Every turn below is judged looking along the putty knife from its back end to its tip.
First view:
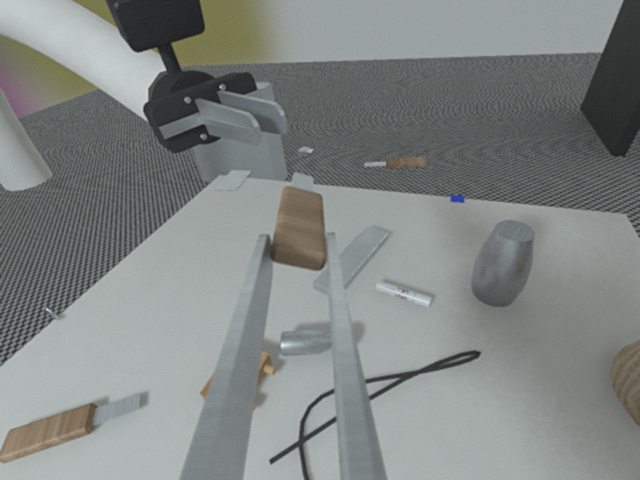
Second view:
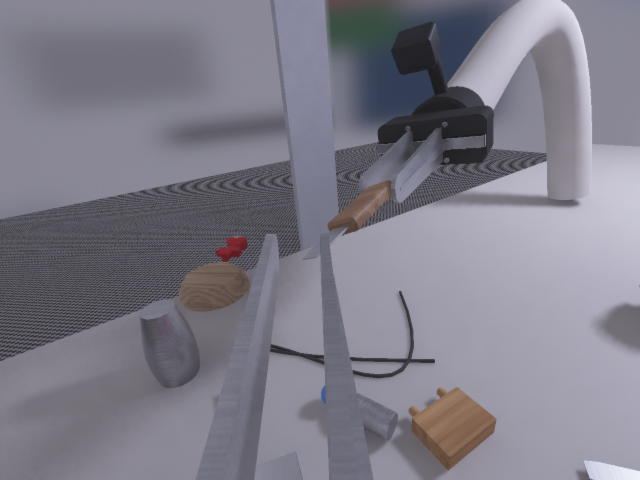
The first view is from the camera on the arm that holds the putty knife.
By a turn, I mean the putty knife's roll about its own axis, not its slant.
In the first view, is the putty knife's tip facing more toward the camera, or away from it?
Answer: Away

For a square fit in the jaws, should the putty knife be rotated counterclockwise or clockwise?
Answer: Counterclockwise

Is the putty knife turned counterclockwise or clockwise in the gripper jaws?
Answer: Clockwise
